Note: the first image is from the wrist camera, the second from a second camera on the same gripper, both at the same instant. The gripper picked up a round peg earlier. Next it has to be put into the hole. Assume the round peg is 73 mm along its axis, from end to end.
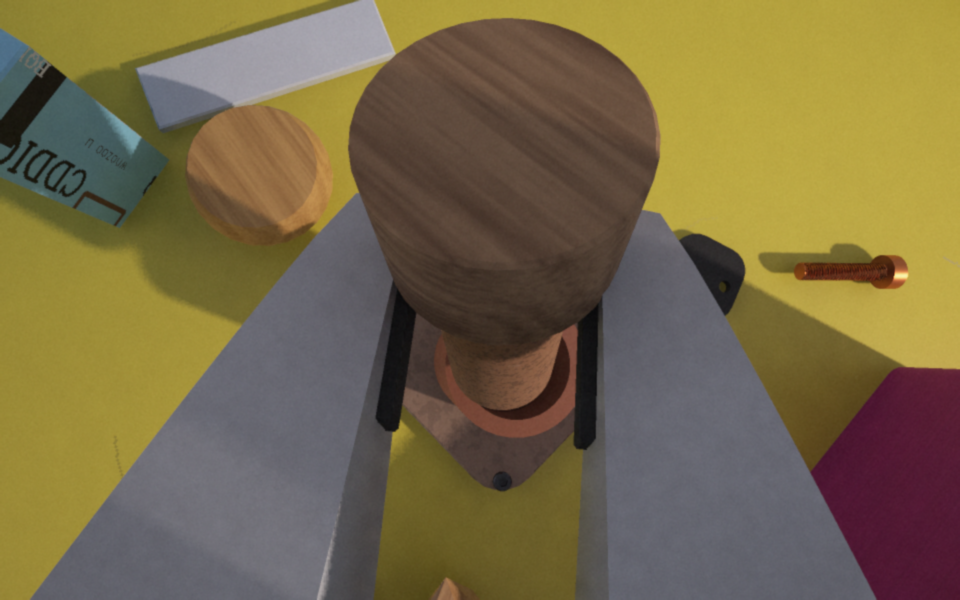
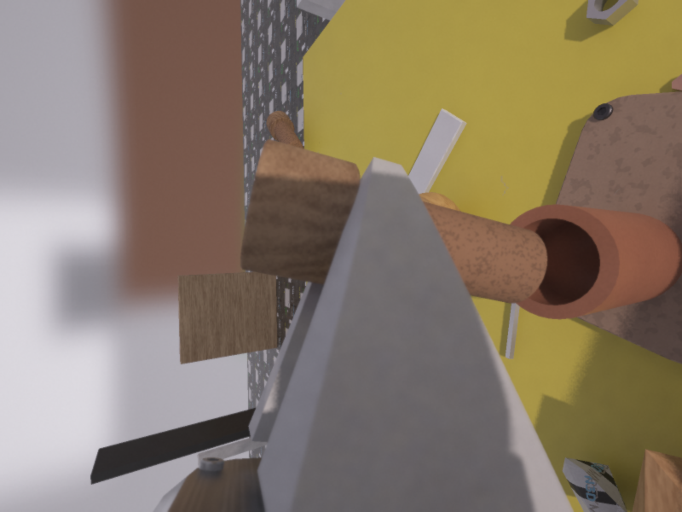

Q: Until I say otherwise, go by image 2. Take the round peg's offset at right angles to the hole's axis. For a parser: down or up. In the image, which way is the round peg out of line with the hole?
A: down
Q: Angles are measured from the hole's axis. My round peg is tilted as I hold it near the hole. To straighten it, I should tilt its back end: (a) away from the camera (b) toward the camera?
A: b
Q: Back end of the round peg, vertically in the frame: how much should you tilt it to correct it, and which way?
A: 14°, down
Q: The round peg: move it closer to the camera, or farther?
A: Closer
